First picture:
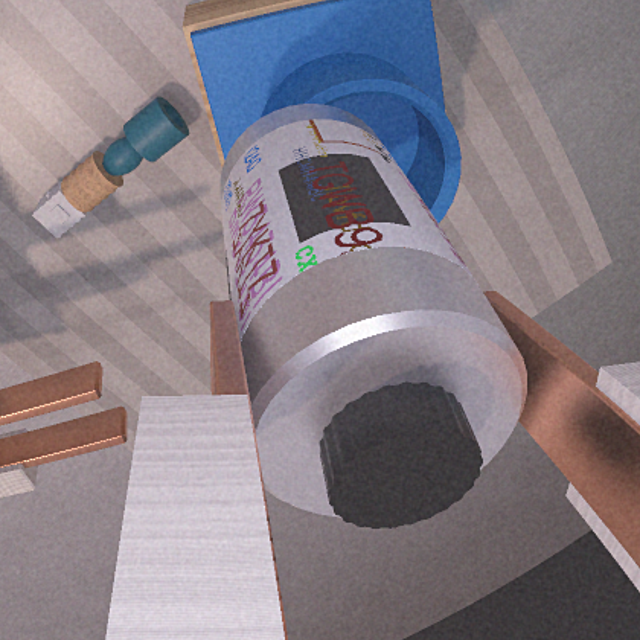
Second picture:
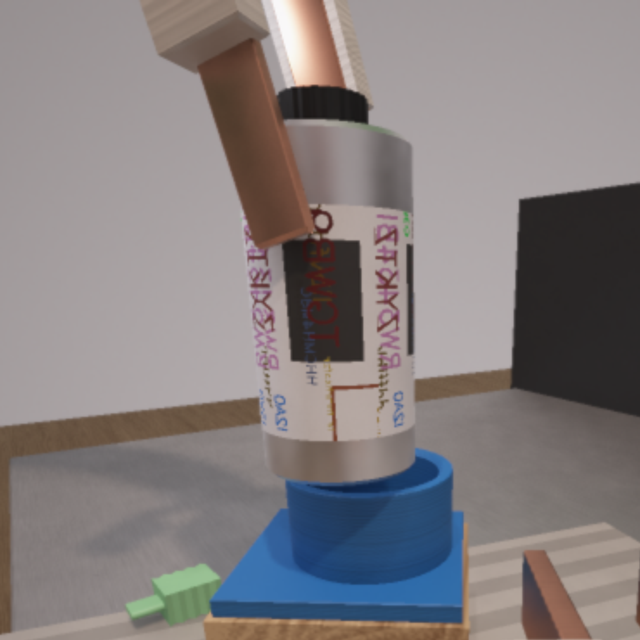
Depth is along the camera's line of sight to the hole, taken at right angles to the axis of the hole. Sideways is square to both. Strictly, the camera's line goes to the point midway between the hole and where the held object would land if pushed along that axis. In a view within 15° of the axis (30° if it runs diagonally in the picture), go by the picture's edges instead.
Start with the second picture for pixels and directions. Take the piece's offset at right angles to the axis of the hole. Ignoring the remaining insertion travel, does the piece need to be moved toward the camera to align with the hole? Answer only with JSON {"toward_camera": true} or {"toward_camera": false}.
{"toward_camera": false}
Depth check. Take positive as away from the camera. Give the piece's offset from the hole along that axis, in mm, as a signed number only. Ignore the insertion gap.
-21.1
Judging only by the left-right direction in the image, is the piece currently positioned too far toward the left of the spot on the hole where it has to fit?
Yes
